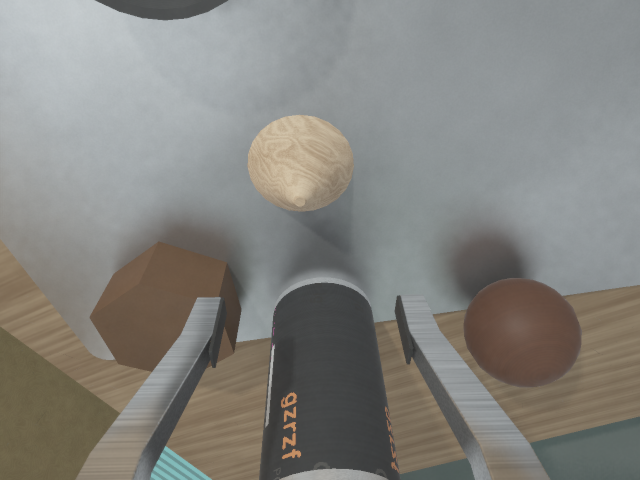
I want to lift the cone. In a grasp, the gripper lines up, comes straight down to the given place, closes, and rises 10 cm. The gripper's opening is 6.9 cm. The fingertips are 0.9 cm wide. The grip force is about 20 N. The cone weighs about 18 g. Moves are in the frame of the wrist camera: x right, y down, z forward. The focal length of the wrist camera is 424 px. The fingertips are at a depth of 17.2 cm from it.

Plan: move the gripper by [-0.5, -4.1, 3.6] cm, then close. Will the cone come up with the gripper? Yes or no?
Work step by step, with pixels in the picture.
Open fingertips: [231, 210] and [372, 209]
Their height above the table: 2.4 cm
Way in: clear.
The fingers overlap it by 0.5 cm from their tips.
They meet a corner or a slope.
That's too steep for friction to hold.
Answer: No

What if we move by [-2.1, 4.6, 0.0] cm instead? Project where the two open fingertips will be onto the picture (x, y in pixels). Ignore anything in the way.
[172, 417] and [343, 414]

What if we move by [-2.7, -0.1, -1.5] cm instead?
[144, 310] and [331, 307]

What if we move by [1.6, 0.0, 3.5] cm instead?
[273, 294] and [414, 292]

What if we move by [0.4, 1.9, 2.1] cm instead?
[244, 341] and [396, 338]

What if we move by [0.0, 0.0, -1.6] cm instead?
[215, 312] and [403, 309]

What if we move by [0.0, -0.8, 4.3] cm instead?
[244, 276] and [380, 274]

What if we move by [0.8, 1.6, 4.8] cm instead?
[261, 322] and [394, 320]

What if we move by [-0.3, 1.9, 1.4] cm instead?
[225, 344] and [383, 342]
